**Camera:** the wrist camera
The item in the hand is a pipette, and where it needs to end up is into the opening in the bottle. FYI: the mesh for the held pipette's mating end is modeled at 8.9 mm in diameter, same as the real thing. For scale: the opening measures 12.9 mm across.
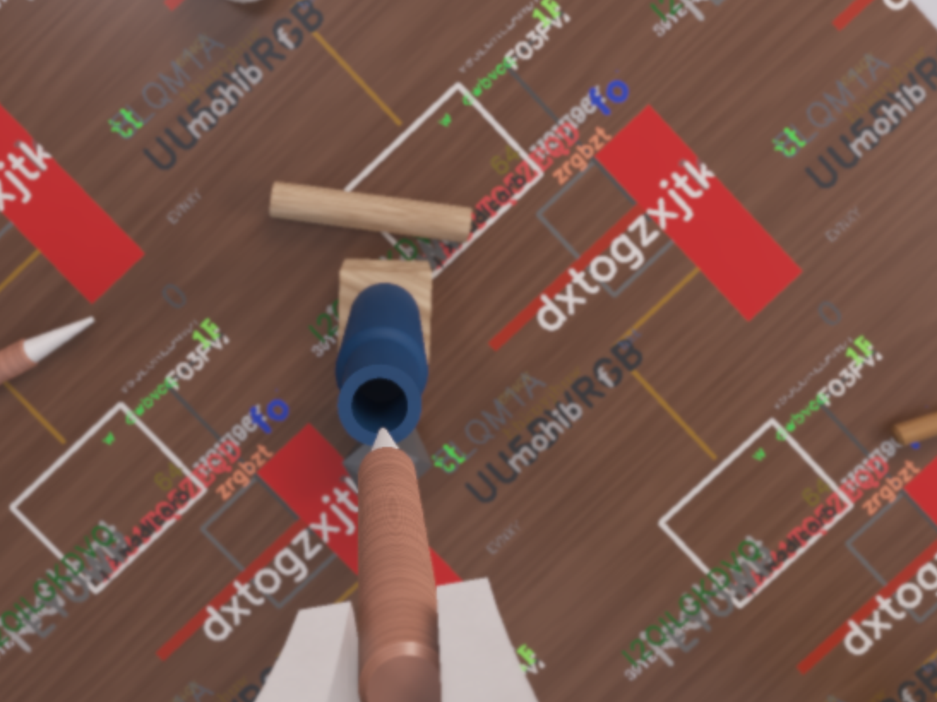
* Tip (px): (383, 432)
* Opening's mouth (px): (379, 405)
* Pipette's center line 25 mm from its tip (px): (386, 470)
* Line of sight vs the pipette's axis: 17°
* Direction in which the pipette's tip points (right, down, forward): [-0.05, -0.05, 1.00]
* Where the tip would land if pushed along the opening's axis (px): (383, 425)
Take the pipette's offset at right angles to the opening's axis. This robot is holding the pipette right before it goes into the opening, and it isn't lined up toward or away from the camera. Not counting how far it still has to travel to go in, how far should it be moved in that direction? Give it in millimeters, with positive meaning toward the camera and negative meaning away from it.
+4.5 mm
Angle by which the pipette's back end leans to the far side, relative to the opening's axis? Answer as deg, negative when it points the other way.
0
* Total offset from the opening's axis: 4.6 mm
